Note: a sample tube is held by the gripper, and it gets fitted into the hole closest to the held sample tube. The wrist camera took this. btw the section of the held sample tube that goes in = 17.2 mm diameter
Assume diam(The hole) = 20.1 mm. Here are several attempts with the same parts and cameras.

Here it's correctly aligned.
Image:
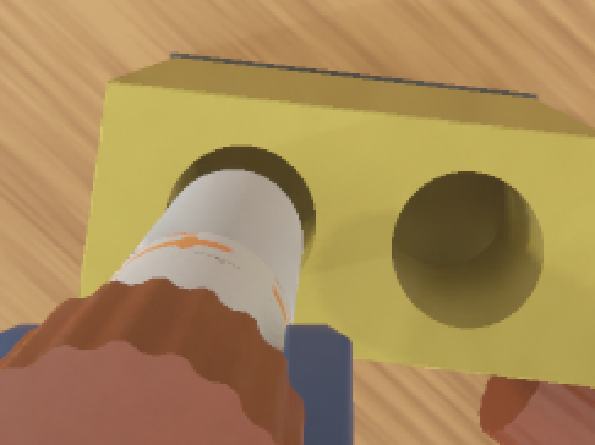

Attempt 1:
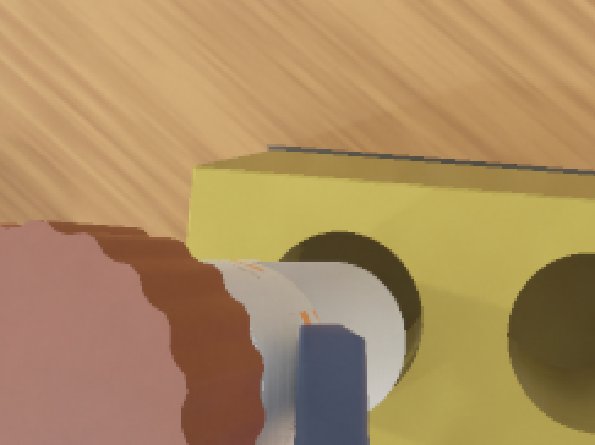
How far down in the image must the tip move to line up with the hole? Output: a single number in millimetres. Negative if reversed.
-1.8
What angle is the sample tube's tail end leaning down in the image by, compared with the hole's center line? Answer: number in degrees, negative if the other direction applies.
-7
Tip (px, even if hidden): (335, 338)
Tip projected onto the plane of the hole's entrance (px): (338, 333)
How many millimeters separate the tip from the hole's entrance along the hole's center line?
Can't tell exactly when looking along the axis: probably 0 to 10 mm. A side view would settle it.

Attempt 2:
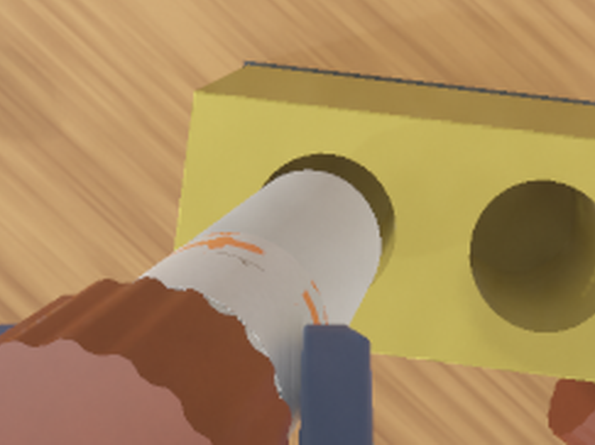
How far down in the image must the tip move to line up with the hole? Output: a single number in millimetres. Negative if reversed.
1.8
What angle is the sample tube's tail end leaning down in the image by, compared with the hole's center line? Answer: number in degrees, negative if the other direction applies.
0
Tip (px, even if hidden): (311, 241)
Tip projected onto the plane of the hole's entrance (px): (319, 214)
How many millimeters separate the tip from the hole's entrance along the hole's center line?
Can't tell exactly when looking along the axis: probably 8 to 25 mm. A side view would settle it.

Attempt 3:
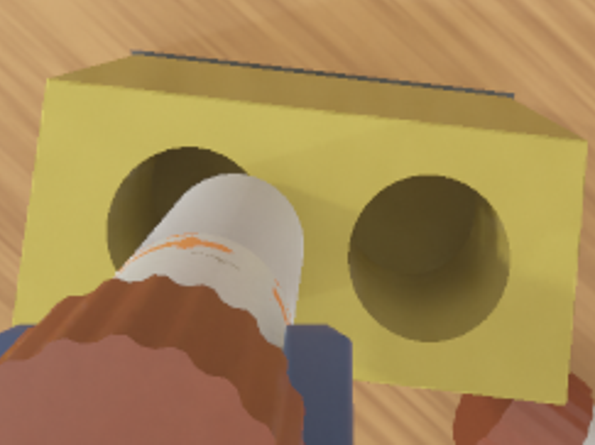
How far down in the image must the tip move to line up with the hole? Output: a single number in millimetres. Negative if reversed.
-1.5
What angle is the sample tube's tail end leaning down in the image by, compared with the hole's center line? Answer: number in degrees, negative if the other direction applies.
-1
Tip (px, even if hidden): (233, 244)
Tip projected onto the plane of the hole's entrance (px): (235, 241)
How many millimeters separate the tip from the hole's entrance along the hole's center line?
Can't tell exactly when looking along the axis: probably 0 to 9 mm. A side view would settle it.

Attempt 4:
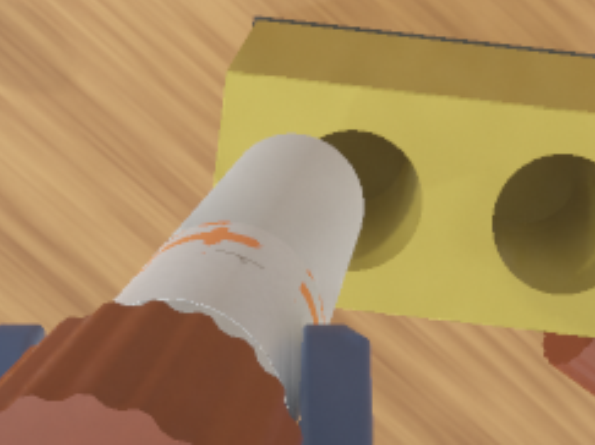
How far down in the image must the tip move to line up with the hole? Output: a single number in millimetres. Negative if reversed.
6.0
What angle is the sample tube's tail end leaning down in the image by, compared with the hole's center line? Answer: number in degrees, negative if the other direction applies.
0
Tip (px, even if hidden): (294, 202)
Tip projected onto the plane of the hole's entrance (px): (300, 158)
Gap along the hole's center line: 22.6 mm

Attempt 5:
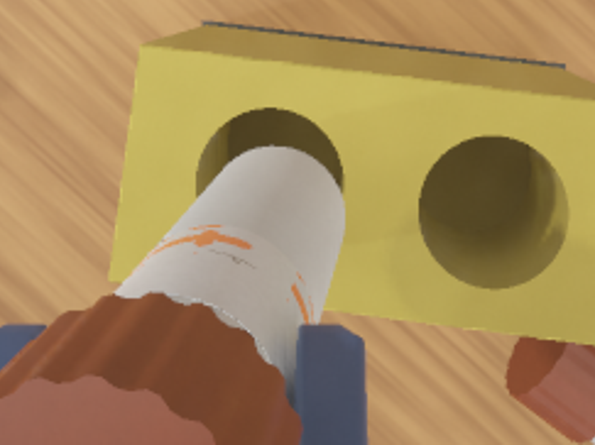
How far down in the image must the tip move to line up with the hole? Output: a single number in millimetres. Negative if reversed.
-1.4
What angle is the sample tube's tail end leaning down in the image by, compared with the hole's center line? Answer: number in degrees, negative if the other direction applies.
2
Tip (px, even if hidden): (276, 215)
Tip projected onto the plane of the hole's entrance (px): (284, 194)
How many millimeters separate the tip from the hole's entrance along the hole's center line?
Can't tell exactly when looking along the axis: probably 4 to 21 mm. A side view would settle it.

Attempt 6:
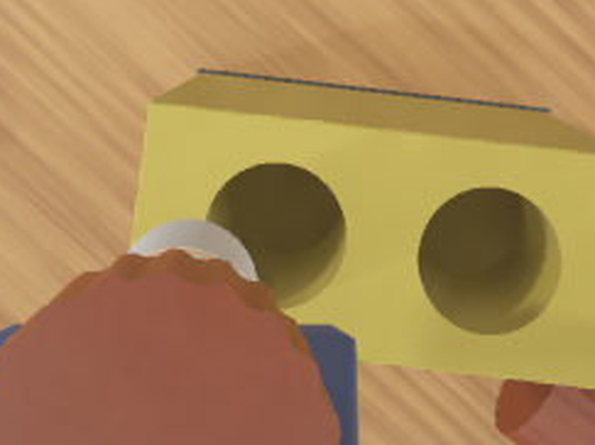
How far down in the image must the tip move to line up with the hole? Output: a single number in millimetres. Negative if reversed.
-2.5
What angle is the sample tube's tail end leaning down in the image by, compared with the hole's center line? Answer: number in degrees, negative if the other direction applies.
-7
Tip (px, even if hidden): (186, 292)
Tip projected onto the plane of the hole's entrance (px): (206, 253)
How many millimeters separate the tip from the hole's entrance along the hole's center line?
Can't tell exactly when looking along the axis: probably 11 to 29 mm. A side view would settle it.

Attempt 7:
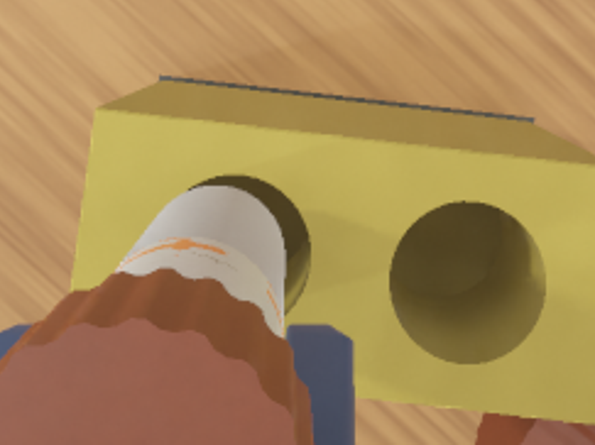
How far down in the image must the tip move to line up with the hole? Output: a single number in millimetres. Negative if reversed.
1.1
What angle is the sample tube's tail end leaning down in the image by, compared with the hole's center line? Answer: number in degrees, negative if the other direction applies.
-1
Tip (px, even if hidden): (214, 256)
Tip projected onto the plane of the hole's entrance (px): (219, 246)
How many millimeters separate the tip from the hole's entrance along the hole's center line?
Can't tell exactly when looking along the axis: probably 0 to 14 mm. A side view would settle it.
